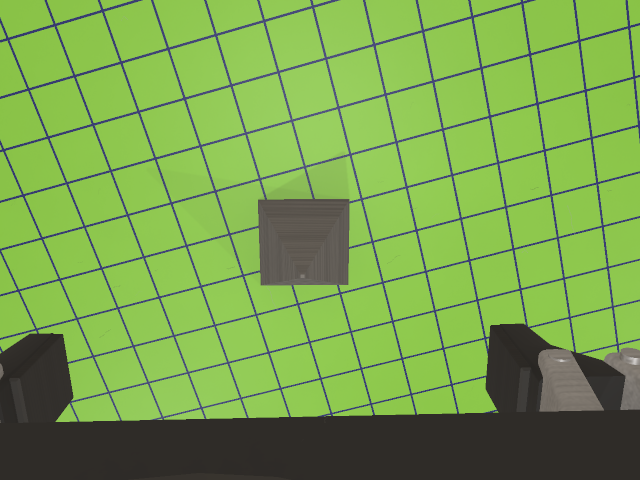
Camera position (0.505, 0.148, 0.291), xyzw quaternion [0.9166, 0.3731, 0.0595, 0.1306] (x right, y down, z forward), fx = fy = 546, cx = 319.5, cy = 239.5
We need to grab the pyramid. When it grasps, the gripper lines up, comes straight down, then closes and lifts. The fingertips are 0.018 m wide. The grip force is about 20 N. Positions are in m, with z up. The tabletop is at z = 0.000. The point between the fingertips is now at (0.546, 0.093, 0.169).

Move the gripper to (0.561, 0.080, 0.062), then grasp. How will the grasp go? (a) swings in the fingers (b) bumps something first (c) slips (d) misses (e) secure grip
d

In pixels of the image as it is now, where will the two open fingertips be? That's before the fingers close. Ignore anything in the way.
(182, 285) and (414, 280)
